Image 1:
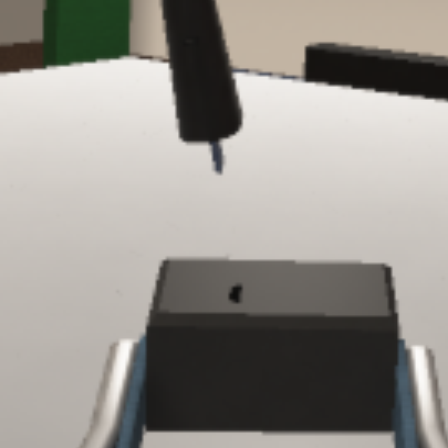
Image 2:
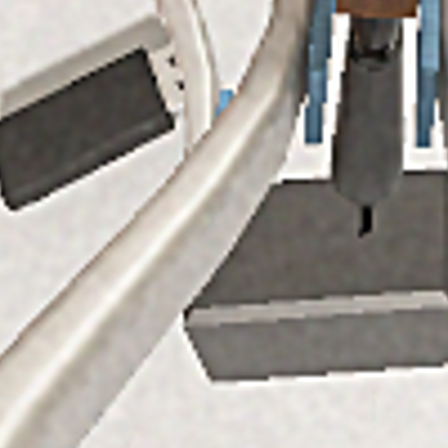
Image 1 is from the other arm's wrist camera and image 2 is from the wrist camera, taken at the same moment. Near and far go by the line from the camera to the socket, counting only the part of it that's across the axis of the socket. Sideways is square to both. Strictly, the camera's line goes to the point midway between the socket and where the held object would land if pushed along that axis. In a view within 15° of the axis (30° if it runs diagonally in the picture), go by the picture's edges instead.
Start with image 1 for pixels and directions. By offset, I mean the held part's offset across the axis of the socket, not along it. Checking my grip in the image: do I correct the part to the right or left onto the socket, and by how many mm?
Right, 2.4 mm

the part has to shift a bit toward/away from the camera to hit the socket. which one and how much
toward, 4.4 mm

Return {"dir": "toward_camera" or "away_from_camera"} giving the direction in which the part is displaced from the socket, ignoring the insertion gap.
{"dir": "away_from_camera"}

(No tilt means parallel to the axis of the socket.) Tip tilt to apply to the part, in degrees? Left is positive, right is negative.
+11°
